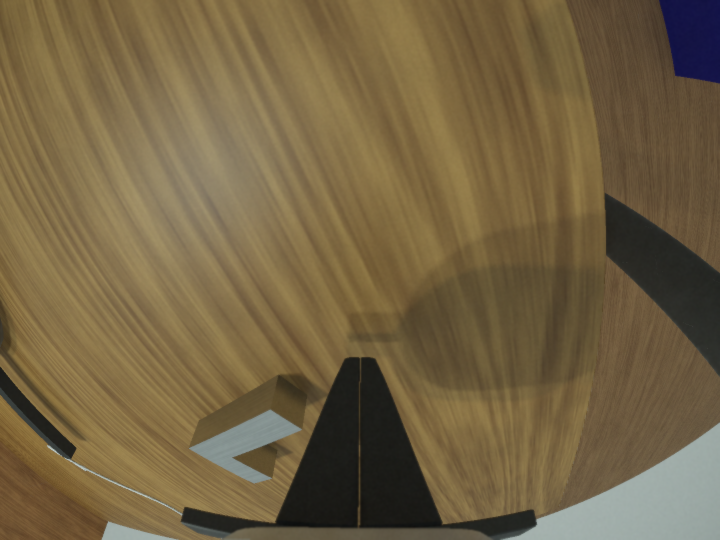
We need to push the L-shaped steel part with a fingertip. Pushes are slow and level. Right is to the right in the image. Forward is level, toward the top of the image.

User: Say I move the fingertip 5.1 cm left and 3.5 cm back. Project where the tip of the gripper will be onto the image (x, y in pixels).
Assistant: (256, 405)

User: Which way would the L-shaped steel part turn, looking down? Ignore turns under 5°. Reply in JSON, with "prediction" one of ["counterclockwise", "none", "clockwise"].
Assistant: {"prediction": "counterclockwise"}

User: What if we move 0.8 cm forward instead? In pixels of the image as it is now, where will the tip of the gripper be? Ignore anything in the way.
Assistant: (360, 346)
